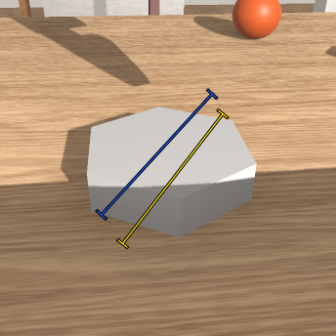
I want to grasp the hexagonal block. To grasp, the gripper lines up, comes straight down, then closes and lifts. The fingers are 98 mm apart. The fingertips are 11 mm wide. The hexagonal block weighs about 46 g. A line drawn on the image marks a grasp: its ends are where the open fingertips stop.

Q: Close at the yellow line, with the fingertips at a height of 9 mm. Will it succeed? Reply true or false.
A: true
